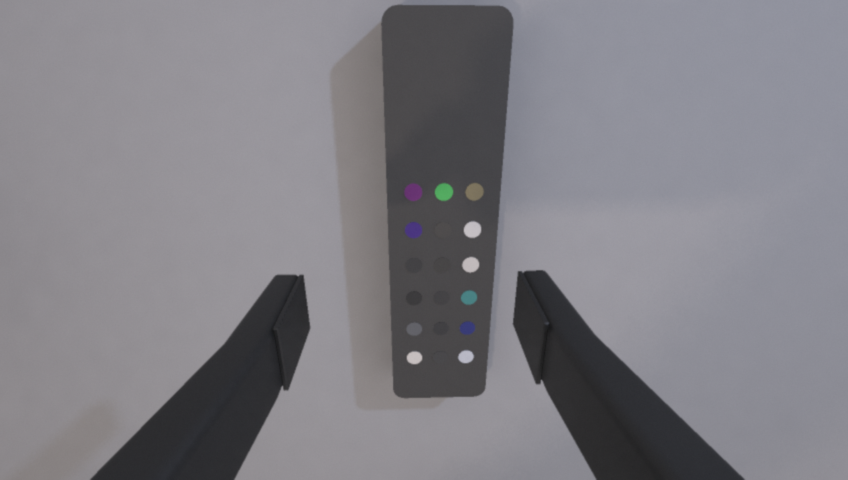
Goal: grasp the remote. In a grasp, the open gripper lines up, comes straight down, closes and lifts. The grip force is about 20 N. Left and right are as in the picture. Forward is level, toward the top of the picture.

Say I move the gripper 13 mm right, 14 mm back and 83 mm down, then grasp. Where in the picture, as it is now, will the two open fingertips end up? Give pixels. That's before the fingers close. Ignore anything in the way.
(381, 228) and (497, 227)

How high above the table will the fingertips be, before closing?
6 mm

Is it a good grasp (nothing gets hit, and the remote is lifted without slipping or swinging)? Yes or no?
Yes

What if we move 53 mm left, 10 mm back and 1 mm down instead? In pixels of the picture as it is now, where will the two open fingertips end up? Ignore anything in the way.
(99, 337) and (304, 333)

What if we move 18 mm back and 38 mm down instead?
(336, 289) and (485, 286)

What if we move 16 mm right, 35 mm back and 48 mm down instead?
(387, 312) and (520, 309)

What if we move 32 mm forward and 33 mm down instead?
(320, 144) and (498, 143)

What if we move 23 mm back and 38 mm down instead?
(338, 300) and (484, 298)

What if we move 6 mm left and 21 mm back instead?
(292, 371) and (484, 366)

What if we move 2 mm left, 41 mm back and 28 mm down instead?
(330, 362) and (479, 359)

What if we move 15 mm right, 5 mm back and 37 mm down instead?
(377, 253) and (531, 251)
